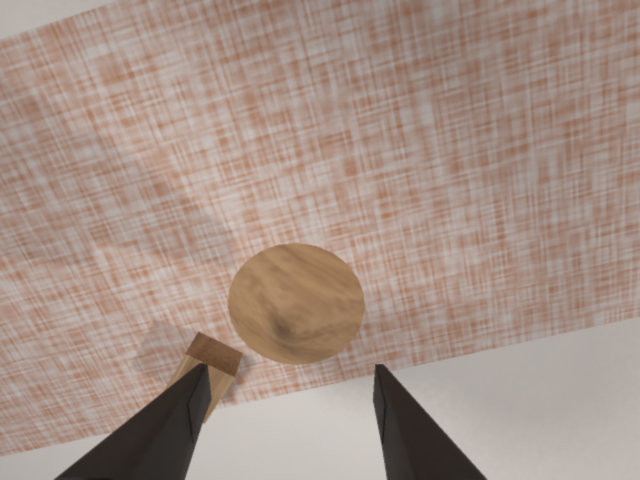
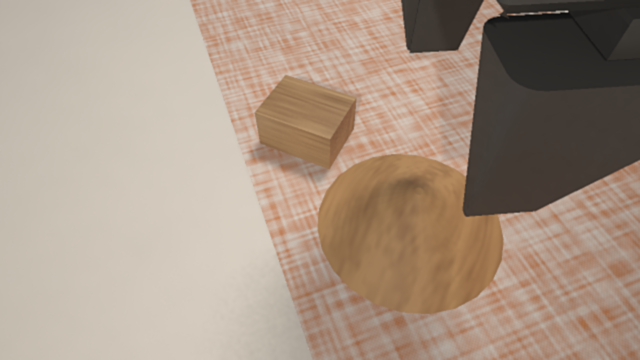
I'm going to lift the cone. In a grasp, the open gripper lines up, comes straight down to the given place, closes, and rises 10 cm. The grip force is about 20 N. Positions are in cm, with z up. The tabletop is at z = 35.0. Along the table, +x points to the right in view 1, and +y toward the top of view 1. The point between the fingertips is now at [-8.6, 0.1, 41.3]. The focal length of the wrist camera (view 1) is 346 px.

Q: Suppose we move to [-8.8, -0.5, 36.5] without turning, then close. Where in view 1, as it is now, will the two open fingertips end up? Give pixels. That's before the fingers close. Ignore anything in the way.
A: [234, 323] and [354, 324]

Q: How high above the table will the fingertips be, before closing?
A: 1.5 cm

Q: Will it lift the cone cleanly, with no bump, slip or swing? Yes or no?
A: No
